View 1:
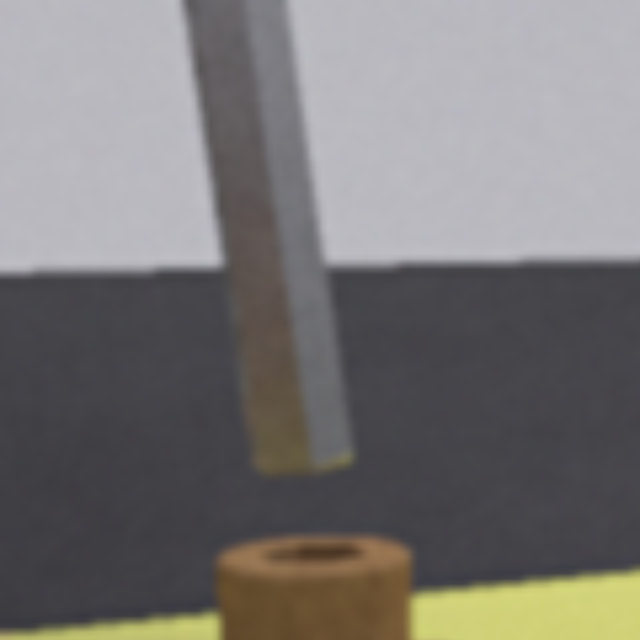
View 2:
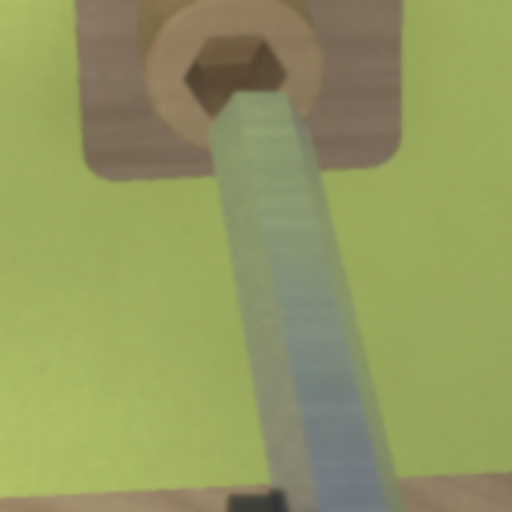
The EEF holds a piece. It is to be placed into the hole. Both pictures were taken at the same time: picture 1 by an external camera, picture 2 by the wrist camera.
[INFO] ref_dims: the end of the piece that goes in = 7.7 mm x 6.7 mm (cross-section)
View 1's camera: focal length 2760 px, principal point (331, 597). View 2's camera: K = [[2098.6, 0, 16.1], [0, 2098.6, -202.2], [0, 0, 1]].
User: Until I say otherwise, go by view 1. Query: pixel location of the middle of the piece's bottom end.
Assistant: (303, 465)
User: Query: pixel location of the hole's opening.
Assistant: (312, 553)
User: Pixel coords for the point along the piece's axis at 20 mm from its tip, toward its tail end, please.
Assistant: (262, 189)
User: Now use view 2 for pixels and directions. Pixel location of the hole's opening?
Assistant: (235, 76)
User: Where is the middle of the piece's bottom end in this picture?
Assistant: (257, 125)
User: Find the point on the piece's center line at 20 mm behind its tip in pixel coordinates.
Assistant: (294, 297)
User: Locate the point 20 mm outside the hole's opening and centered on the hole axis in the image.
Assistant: (265, 210)
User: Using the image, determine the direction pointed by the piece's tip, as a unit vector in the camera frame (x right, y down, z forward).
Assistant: [-0.02, -0.44, 0.90]
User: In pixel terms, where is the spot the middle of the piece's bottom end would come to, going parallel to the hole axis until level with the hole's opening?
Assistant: (247, 83)
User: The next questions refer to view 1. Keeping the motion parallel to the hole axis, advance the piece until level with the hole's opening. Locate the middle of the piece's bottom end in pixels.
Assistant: (307, 557)
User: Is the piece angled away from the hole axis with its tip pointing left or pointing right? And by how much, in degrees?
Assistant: 6° right
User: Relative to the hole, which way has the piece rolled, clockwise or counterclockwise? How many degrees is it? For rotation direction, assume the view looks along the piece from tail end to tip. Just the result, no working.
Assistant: 3° clockwise
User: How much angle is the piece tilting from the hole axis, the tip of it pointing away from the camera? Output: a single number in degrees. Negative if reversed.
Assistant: +2
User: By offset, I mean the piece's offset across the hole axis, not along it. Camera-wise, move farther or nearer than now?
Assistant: Farther
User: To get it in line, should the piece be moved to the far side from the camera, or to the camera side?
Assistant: To the far side from the camera, 1.1 mm.
